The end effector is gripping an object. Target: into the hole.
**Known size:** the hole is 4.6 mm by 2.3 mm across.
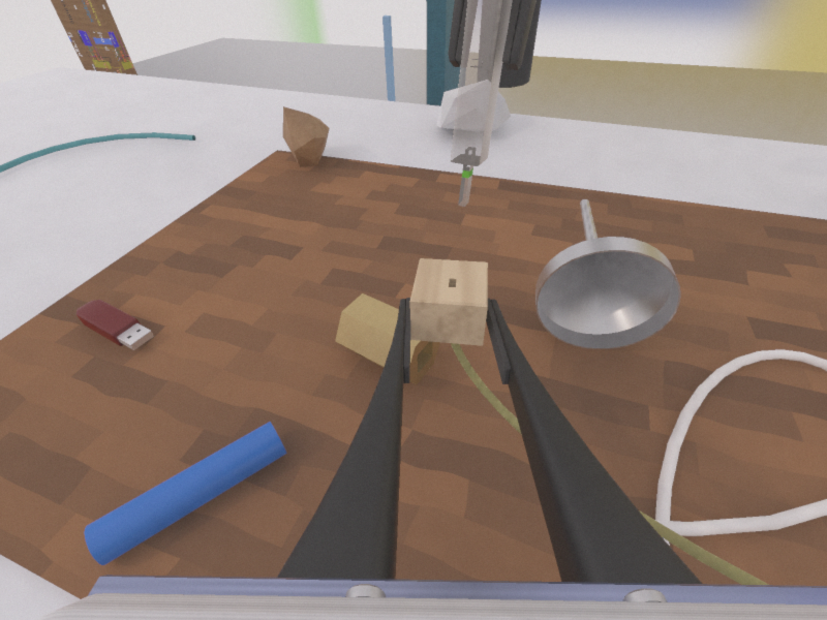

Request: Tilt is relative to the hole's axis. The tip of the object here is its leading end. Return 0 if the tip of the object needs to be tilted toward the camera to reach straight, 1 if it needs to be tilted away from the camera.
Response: 1
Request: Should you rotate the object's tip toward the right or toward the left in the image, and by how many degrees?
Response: Toward the right, 4°
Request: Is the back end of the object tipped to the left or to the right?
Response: right
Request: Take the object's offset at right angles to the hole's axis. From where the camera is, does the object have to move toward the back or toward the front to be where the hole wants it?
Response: front
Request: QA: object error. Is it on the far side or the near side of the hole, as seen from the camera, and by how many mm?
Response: Far side, 9 mm
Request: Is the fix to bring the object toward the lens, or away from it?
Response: Toward the lens, 9 mm.
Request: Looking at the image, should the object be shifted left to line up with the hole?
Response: Yes
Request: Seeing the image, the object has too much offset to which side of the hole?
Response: The right
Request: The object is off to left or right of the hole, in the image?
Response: Right
